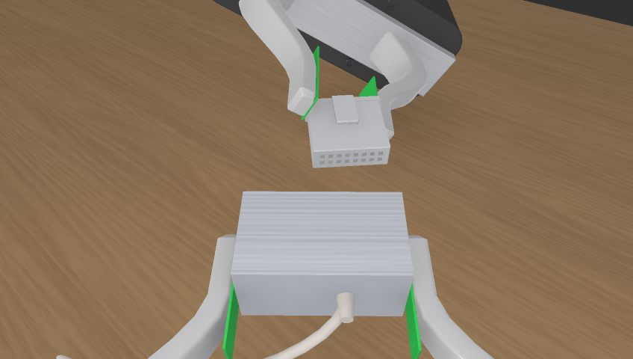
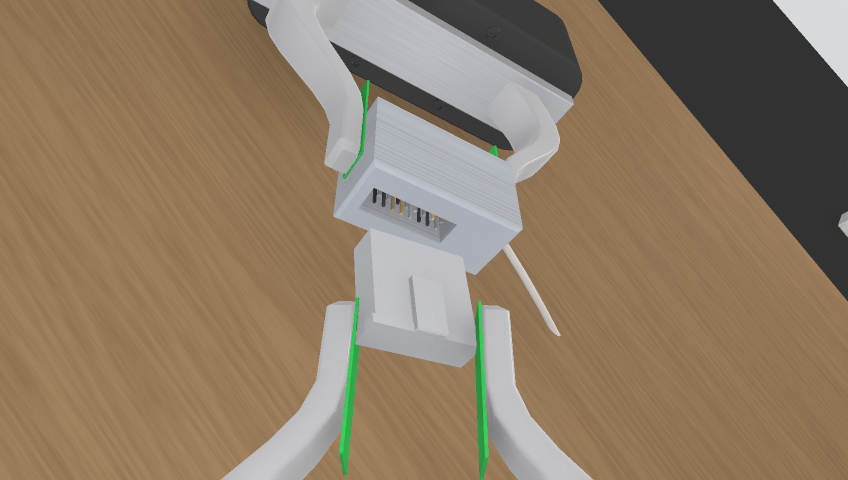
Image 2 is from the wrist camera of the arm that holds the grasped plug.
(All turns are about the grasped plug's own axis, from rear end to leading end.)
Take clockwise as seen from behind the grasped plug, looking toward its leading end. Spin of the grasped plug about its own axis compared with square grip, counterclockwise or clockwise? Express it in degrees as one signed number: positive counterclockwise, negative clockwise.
-29.6
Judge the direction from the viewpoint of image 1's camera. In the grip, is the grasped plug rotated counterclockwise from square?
yes
